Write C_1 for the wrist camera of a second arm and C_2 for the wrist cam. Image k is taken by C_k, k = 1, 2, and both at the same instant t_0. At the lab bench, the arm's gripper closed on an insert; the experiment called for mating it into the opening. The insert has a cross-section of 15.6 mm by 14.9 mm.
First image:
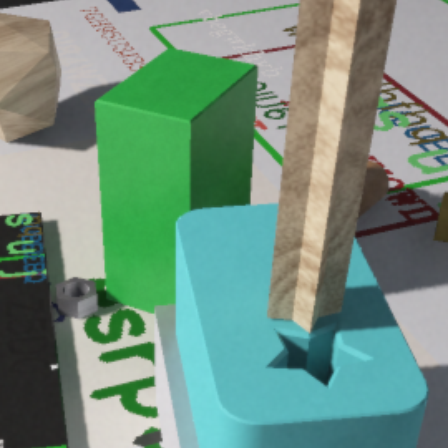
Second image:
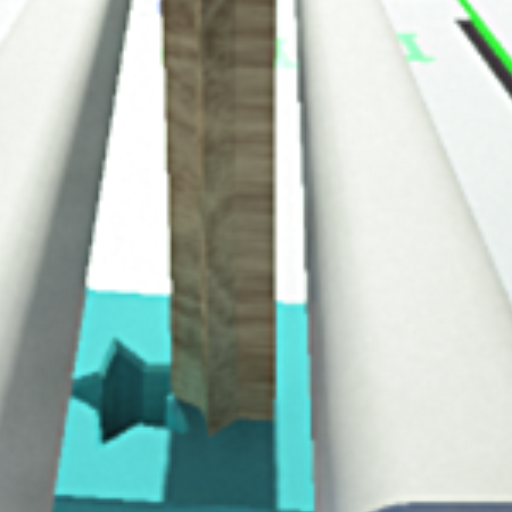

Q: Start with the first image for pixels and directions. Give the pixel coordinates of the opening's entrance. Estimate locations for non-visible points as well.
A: (315, 351)
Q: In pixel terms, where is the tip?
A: (301, 306)
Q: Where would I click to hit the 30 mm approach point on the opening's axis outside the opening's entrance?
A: (332, 219)
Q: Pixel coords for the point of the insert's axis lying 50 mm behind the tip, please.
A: (332, 83)
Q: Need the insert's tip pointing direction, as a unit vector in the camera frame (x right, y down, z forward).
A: [0.02, 0.67, 0.74]
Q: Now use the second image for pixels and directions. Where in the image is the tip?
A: (228, 395)
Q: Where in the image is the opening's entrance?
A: (130, 392)
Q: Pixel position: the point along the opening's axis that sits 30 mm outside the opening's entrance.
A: (142, 221)
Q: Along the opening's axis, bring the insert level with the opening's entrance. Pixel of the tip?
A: (228, 399)
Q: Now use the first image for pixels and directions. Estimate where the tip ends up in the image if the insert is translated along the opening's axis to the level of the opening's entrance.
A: (300, 310)
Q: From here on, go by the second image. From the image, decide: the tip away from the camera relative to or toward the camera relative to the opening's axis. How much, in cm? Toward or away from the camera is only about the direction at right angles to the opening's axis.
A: 0.00 cm
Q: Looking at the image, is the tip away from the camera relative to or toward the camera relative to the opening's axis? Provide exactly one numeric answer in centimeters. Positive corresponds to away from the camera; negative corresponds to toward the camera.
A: 0.00
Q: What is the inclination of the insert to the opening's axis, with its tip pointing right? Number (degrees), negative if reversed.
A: 5.2
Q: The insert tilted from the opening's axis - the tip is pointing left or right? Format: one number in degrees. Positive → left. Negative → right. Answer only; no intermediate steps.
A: -5.2
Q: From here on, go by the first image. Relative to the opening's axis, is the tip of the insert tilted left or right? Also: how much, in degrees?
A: Left, 1.3°
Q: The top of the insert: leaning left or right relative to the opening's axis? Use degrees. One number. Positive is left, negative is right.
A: -1.3
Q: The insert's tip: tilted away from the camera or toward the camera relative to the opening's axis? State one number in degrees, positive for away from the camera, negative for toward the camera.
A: 5.0
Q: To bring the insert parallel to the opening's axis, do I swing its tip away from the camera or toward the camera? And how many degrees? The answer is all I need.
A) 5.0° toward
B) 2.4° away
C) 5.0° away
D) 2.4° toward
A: A
